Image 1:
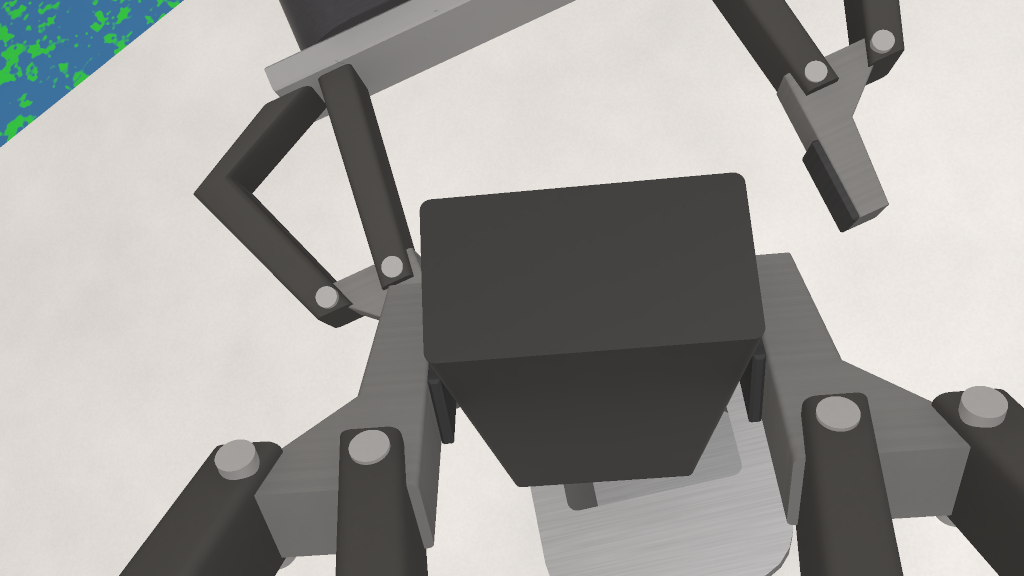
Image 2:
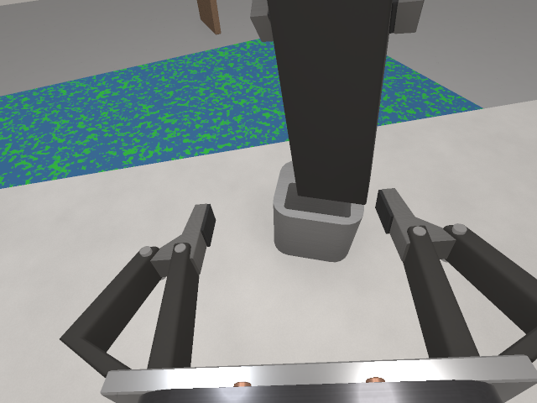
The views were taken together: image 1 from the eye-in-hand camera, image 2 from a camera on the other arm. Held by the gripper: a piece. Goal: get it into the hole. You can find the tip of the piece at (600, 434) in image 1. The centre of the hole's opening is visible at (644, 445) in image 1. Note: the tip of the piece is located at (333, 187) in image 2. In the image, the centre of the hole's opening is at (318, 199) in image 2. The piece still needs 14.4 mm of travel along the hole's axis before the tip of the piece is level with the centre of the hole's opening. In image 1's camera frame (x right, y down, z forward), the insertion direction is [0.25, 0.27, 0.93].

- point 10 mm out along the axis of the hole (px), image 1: (638, 438)
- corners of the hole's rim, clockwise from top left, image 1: (549, 418), (718, 377), (744, 473), (569, 512)
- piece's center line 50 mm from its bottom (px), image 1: (595, 381)
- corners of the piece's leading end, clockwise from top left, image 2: (305, 171), (370, 178), (366, 205), (296, 195)
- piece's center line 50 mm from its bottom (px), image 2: (332, 106)
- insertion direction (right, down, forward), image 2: [0.02, 0.63, 0.77]
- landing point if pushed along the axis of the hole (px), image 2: (329, 203)
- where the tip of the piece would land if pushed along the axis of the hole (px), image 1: (610, 443)
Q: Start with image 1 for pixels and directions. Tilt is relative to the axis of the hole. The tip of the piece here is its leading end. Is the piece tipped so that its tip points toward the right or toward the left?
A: Its tip points toward the left.
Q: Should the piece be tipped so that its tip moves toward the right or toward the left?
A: Its tip should move toward the right.
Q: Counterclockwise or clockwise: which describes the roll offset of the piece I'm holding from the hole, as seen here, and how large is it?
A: Clockwise, 8°.
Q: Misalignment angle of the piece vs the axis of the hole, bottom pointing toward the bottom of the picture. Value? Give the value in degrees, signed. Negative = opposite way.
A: +2
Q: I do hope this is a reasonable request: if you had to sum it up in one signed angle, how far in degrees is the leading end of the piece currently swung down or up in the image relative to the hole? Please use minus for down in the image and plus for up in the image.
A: -2°
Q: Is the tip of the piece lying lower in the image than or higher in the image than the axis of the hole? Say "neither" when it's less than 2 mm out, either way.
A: neither
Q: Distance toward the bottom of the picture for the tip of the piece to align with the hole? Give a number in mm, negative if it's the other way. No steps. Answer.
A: +0.5
